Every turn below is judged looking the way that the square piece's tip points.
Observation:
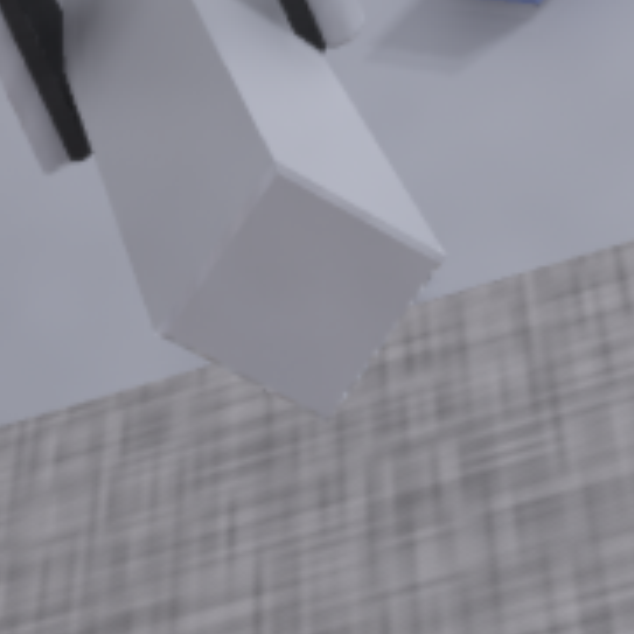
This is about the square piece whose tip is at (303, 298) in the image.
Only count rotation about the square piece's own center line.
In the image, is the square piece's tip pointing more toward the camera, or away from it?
toward
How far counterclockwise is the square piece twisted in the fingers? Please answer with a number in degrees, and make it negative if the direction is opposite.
-30
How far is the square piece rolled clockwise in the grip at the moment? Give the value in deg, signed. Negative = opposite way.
30
